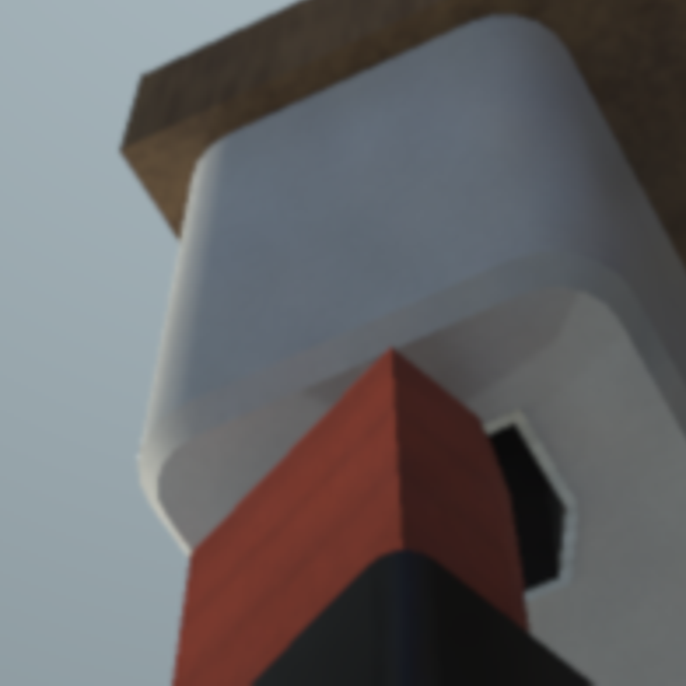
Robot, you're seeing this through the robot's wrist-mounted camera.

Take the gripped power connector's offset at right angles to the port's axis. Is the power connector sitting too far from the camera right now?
No
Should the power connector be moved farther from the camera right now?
Yes
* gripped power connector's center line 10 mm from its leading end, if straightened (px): (365, 679)
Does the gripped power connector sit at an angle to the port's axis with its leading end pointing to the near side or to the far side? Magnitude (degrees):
far side, 7°
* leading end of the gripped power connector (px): (364, 505)
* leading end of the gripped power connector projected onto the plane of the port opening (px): (364, 459)
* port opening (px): (426, 547)
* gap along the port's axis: 3.2 mm
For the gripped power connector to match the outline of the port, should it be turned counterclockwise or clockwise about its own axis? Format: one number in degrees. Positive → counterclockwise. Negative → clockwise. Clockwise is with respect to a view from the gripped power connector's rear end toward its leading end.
-21
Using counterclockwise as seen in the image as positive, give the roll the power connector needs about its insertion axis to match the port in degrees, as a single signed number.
-21
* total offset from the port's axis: 8.3 mm
